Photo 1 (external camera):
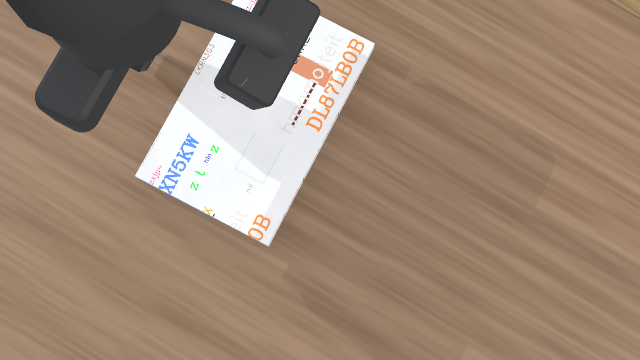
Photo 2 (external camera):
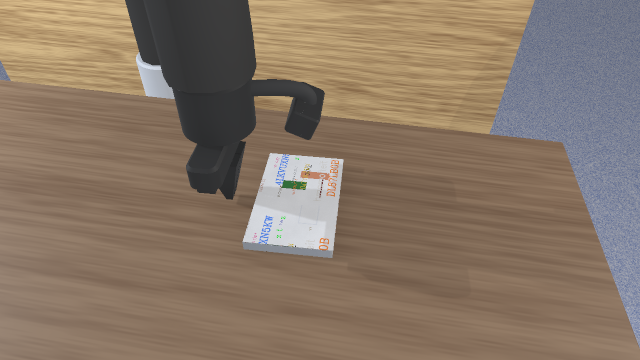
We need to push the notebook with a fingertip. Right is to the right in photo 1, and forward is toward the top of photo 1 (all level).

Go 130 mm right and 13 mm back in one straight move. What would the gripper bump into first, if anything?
The notebook
